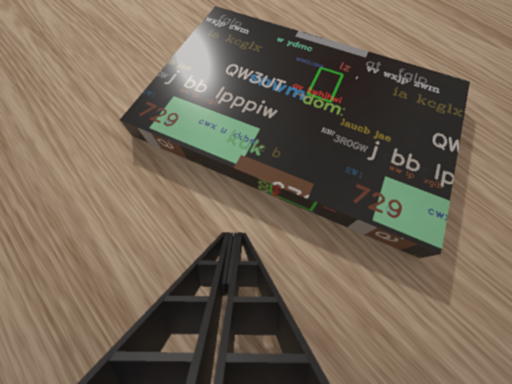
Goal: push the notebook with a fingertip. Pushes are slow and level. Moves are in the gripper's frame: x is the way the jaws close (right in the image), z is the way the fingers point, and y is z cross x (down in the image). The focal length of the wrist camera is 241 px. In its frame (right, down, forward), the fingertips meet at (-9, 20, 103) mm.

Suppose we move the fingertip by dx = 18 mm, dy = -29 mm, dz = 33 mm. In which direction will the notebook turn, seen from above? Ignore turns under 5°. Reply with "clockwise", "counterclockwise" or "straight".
straight

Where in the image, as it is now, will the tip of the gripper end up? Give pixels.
(273, 150)
